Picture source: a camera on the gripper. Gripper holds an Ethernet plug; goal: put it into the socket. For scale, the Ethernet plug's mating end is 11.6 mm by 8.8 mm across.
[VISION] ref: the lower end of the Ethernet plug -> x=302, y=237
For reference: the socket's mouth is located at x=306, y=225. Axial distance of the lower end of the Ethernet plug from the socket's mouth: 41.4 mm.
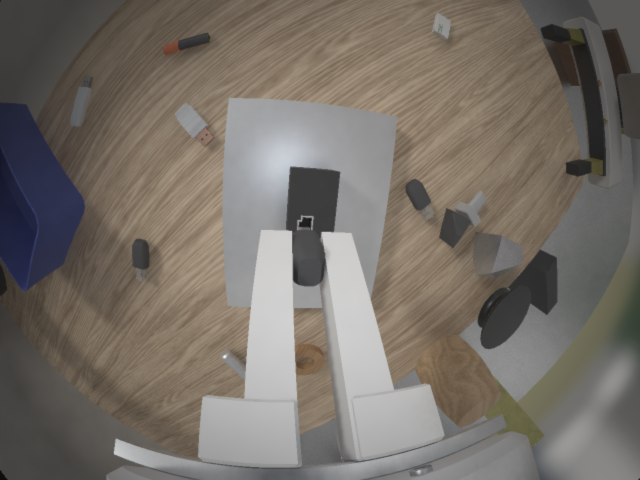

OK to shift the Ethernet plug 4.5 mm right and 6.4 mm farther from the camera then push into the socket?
Yes. It's already straight, so go ahead.
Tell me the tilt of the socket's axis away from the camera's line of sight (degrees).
16°
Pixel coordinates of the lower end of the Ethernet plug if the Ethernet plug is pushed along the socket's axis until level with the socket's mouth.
x=297, y=219
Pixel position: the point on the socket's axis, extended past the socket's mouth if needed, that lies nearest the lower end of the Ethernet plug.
x=314, y=245
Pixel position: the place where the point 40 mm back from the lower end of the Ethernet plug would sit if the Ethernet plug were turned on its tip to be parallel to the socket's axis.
x=312, y=268
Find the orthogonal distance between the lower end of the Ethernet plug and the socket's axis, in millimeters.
7.9 mm
